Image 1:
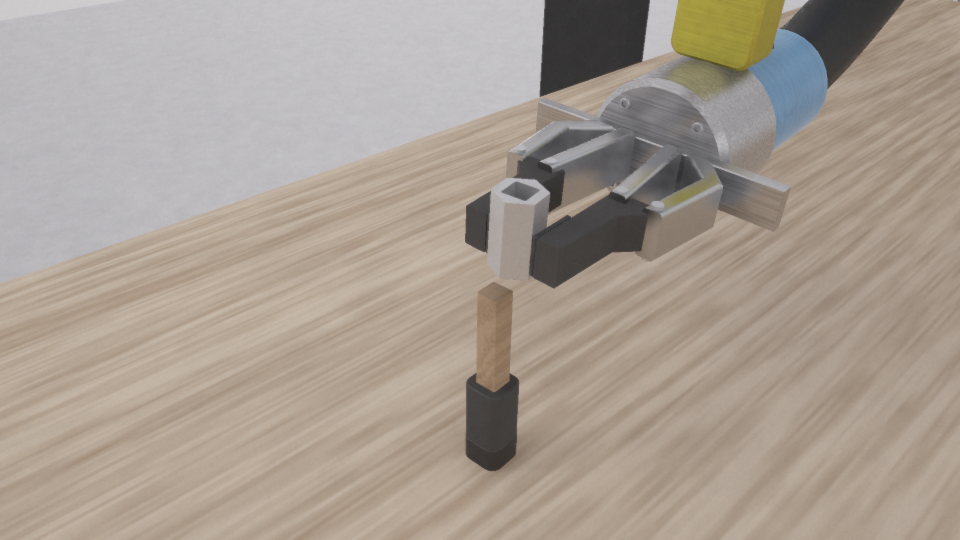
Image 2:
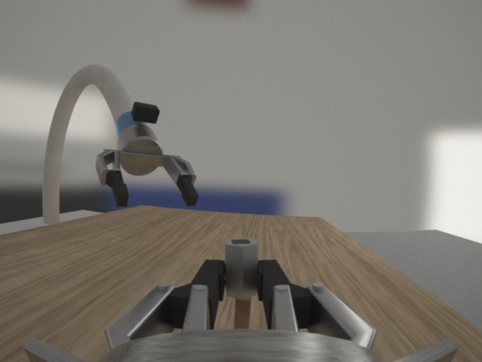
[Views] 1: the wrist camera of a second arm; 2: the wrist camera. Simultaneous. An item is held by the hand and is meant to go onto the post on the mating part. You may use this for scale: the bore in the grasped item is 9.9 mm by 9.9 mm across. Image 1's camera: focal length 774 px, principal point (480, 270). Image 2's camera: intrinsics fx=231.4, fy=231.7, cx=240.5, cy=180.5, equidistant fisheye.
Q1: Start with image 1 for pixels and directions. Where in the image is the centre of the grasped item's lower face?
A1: (514, 266)

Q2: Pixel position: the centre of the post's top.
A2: (495, 291)

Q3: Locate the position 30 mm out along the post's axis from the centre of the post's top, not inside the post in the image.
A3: (497, 217)

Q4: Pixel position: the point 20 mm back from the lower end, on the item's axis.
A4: (518, 218)

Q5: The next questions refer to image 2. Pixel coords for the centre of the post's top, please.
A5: (243, 296)

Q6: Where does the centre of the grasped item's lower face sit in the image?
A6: (240, 291)

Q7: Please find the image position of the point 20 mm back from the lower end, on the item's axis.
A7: (240, 260)

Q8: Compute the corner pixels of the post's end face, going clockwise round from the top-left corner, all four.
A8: (235, 292), (250, 293), (251, 300), (235, 299)

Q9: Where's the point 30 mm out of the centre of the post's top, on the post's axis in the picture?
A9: (245, 251)

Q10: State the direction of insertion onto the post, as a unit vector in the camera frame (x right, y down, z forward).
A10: [-0.05, 1.00, 0.01]

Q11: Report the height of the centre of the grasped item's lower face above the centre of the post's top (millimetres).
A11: 7.7

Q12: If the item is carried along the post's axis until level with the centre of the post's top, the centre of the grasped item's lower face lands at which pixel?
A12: (240, 302)

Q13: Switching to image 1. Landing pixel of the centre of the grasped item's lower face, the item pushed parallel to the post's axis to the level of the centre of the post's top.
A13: (513, 284)

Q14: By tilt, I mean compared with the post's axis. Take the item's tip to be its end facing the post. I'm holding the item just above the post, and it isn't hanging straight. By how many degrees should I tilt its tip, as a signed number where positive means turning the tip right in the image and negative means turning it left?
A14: 1.7°

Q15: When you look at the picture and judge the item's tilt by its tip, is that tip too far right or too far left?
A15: The tip is too far left.

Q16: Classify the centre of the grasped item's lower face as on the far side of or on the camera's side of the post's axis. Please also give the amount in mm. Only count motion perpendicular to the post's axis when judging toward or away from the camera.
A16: 5.3 mm to the far side

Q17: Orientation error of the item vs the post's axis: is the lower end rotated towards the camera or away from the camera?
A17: Away

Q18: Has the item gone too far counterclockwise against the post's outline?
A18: Yes

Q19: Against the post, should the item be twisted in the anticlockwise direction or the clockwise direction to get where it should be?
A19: clockwise

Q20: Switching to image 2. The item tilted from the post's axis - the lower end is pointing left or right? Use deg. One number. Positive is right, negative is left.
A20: 2.8

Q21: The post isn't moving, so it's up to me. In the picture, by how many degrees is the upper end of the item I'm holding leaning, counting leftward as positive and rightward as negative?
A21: 2.8°
